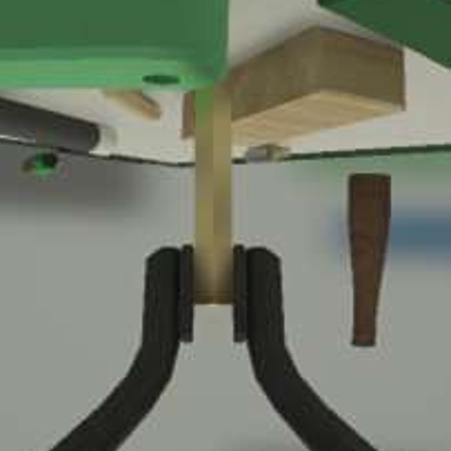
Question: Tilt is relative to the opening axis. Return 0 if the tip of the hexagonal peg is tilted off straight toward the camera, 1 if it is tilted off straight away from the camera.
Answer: 1
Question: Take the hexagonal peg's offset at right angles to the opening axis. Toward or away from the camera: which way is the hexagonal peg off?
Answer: Toward the camera
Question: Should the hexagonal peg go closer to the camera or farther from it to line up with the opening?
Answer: Farther
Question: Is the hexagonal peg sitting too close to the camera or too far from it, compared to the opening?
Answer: Too close
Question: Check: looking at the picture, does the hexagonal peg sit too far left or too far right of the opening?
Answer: Too far right
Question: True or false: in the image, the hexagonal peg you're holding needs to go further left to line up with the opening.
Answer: True
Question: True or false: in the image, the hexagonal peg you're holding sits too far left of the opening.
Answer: False
